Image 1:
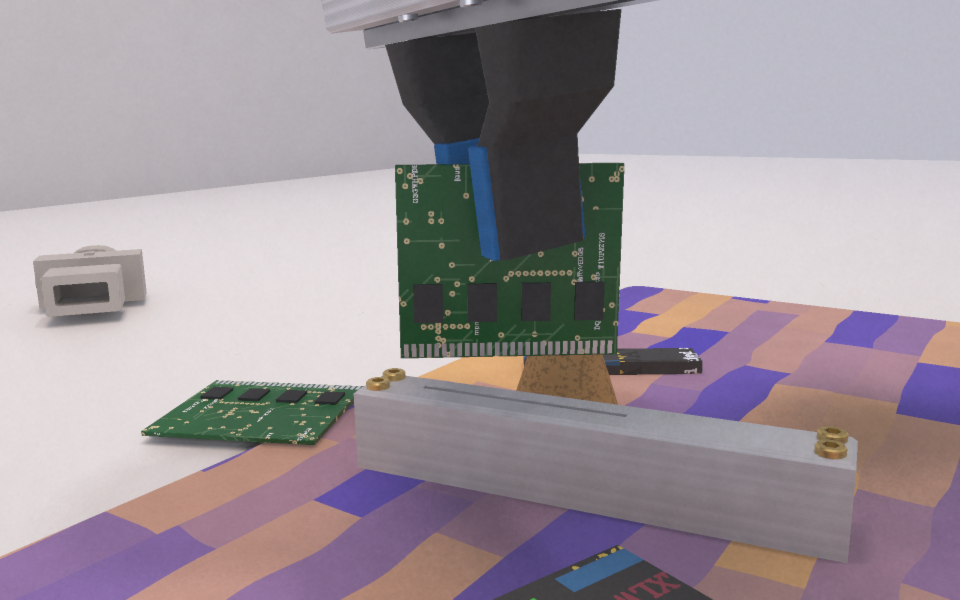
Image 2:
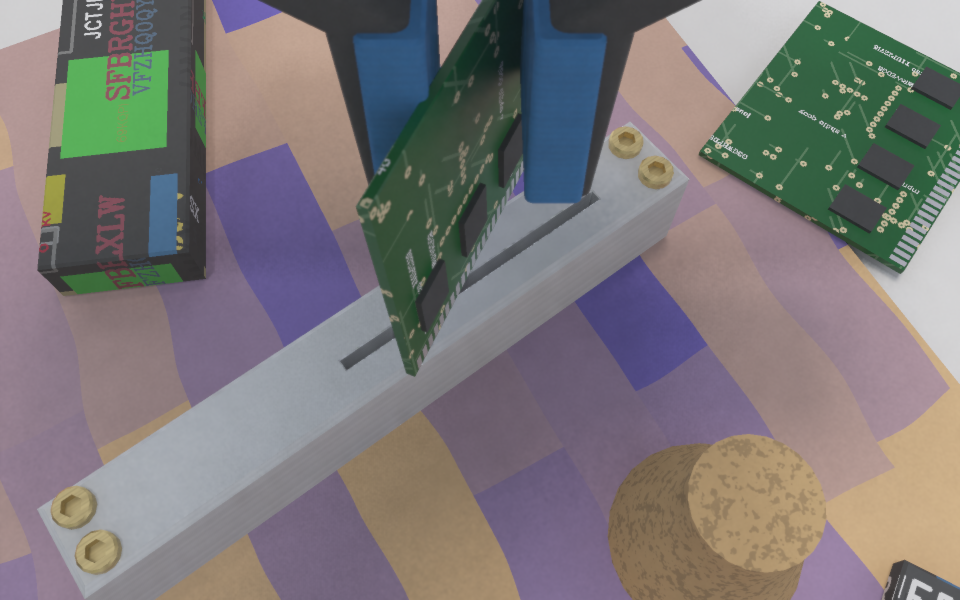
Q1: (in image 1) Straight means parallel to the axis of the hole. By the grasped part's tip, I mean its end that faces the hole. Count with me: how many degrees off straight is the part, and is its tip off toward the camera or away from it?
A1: 2 degrees, away from the camera.
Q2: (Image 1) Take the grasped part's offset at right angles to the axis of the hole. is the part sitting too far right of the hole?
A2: no
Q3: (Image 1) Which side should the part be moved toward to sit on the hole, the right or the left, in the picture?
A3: right
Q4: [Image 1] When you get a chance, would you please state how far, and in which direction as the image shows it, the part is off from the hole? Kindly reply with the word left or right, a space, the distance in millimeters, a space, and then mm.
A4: left 3 mm
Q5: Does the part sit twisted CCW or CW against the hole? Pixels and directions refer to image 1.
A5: It sits twisted 28° CCW.
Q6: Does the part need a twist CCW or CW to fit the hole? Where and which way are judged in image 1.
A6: It needs a 28° twist CW.
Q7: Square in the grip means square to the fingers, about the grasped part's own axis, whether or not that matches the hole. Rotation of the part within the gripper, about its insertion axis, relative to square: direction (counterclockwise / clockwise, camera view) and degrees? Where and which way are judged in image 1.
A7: clockwise, 25°
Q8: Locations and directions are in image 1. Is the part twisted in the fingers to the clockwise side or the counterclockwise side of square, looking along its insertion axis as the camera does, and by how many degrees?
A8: the clockwise side, 25 degrees
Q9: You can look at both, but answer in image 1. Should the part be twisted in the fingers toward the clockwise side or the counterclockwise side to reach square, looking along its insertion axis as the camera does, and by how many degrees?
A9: the counterclockwise side, 25 degrees
